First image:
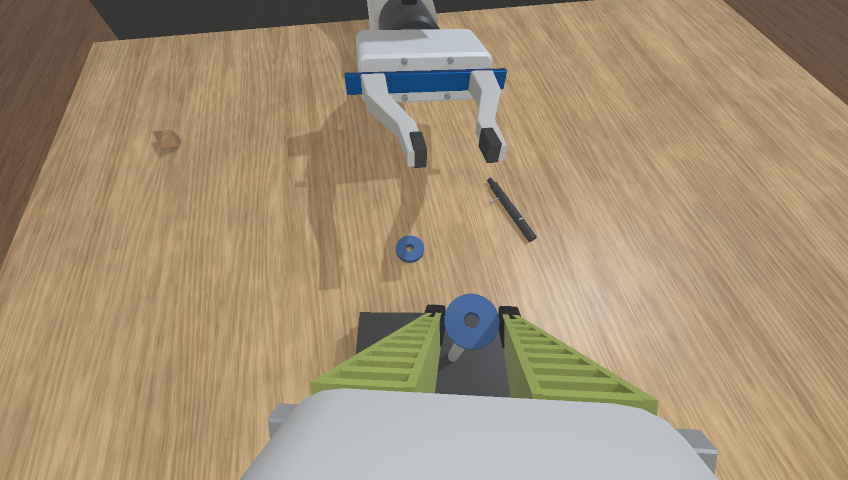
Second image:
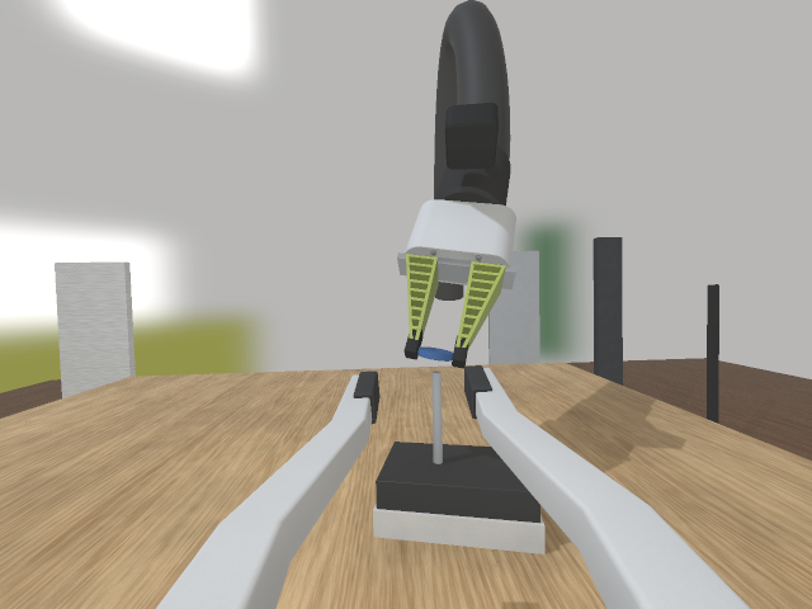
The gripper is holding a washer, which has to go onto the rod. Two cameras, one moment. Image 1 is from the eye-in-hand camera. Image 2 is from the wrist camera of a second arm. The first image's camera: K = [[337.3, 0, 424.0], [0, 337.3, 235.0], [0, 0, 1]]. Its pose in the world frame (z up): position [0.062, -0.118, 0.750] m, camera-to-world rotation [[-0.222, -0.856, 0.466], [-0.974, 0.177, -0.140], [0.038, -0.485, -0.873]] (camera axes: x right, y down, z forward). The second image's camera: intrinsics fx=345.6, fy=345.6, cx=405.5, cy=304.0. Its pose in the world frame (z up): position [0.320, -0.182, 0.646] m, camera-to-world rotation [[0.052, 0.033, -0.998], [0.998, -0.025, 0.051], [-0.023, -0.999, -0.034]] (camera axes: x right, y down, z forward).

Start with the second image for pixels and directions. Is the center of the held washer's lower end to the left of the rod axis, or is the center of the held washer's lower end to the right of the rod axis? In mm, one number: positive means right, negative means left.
-0.6
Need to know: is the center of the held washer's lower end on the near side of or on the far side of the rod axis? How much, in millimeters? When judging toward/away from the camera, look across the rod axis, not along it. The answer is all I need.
near side, 2.3 mm
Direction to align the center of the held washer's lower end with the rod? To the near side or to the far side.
far side
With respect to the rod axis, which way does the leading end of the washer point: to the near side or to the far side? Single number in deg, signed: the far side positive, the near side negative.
-1.4
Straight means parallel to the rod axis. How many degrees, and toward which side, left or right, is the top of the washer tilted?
9.5 degrees, right
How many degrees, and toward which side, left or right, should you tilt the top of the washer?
9.5 degrees, left
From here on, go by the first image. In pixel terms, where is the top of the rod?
[467, 333]
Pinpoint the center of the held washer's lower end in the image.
[471, 322]
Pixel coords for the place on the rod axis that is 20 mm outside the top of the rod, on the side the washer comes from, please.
[474, 321]
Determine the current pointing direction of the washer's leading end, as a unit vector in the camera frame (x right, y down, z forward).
[0.13, 0.45, 0.89]
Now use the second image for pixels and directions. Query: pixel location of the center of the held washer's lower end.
[435, 357]
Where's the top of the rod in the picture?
[436, 371]
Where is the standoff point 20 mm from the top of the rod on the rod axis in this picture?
[435, 342]
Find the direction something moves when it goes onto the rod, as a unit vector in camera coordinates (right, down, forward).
[0.02, 1.00, 0.03]
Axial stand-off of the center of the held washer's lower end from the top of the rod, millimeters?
10.2 mm
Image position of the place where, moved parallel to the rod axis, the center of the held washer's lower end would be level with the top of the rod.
[435, 372]
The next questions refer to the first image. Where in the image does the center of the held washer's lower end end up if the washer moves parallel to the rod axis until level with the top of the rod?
[468, 328]
